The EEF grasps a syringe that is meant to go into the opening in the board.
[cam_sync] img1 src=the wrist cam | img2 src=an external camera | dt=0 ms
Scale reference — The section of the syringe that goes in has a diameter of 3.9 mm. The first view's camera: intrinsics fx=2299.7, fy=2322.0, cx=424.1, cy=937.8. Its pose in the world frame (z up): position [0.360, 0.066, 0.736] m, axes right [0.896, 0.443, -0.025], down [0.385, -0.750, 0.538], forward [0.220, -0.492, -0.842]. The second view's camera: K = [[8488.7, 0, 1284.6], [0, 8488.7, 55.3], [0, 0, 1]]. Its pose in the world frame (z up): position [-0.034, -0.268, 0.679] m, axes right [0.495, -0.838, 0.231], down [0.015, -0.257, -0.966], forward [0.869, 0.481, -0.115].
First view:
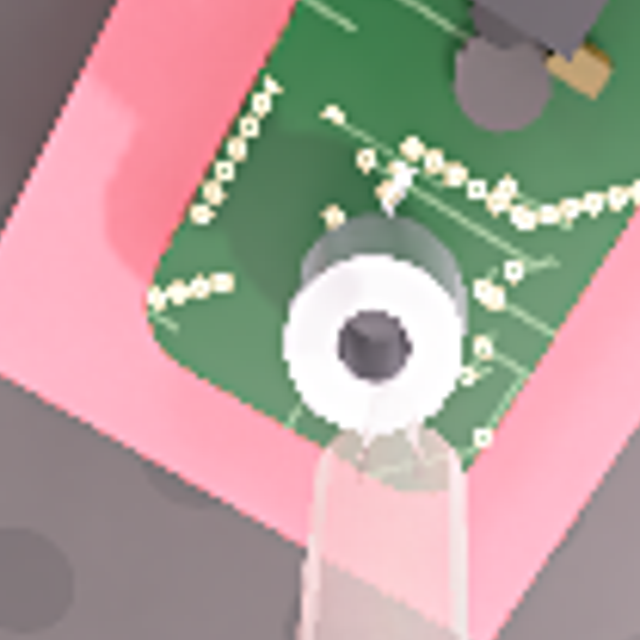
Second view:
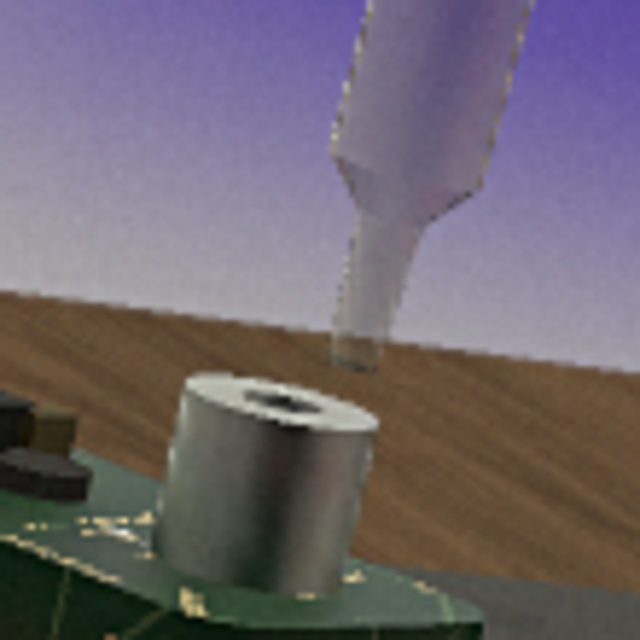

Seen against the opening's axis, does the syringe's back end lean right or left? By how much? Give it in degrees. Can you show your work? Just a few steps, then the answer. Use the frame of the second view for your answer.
Tip at [350, 365]
20 mm back along its center line: [439, 44]
If it were straight, that would be at [423, 40]
The difference has a component of 16.0 px right
At about 16.97 px/mm, that's 16.0 / 16.97 = 0.9 mm
Its back end leans asin(0.9 / 20) = 3° that way, so its tip points left
=> right, 3°
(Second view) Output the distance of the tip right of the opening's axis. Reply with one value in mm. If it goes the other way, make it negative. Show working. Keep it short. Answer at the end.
Tip at [350, 365], opening at [282, 402]
Gap along the axis ≈ 2.9 mm
Pushed straight in, it lands at [339, 412]
Its miss has a component of 58.0 px right
Scale that way ≈ 16.91 px/mm
Offset = 58.0 / 16.91 = 3.4 mm
=> 3.4
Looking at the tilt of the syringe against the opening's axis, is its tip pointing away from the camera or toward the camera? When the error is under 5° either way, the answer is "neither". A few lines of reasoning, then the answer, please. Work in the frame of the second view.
If it were straight, the syringe would be seen about 80° from end-on
It's seen about 81° from end-on
Its back end leans 81 - 80 = 1° away from the camera, so its tip points toward the camera
=> neither
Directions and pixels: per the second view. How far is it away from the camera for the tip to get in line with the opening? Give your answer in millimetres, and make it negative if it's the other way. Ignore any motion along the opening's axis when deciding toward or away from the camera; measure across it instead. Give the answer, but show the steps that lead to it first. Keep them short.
The second view: tip at [350, 365], opening at [282, 402]
The first view: tip at [392, 410], opening at [374, 346]
Let g be the gap along the axis, d the offset away from the second view's camera, and s the offset to the right in the second view
s ≈ 3.4 mm
In the second view it looks 3.0 mm out along the axis: 0.98 g + 0.18 d = 3.0
In the first view it looks 1.7 mm across the axis (right is positive): 0.96 d + 0.29 s = 1.7
Solving: g = 2.9 mm, d = 0.7 mm
=> -0.7
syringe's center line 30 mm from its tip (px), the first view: [384, 625]
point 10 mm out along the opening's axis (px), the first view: [367, 399]
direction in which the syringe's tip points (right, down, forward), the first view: [0.00, -0.58, 0.82]
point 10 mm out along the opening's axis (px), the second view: [319, 240]
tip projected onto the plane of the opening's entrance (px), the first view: [394, 395]
